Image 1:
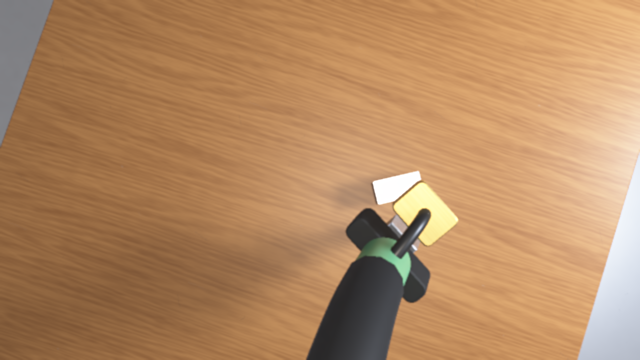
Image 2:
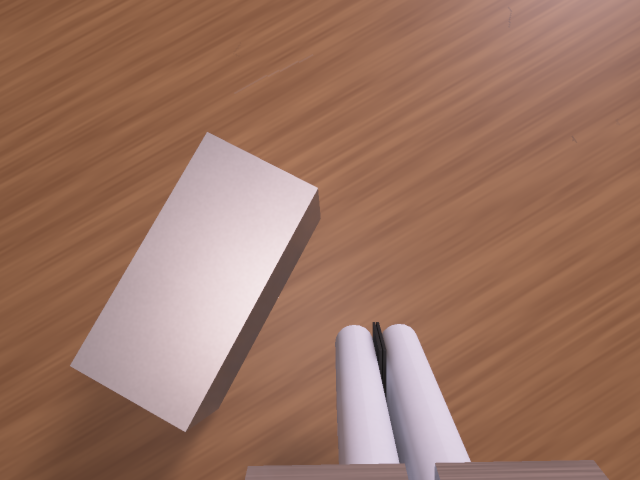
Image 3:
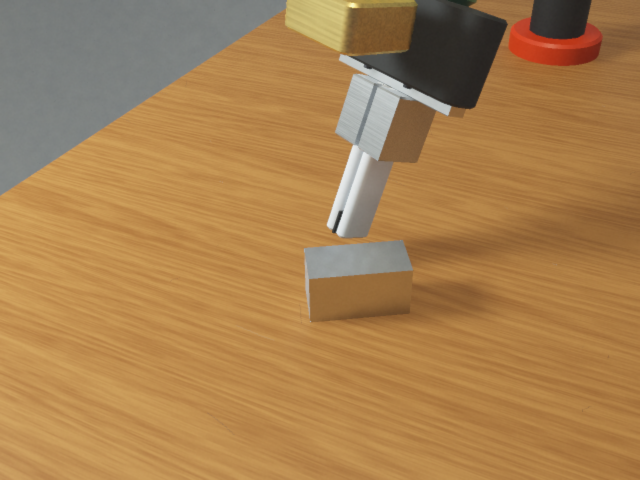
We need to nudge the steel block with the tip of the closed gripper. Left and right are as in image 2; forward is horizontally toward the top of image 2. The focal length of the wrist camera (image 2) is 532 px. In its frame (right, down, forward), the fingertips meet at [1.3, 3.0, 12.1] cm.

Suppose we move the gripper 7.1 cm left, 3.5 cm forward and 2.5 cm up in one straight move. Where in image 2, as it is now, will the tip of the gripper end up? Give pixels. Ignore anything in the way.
[16, 193]

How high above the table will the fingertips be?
4.3 cm

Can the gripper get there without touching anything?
No.
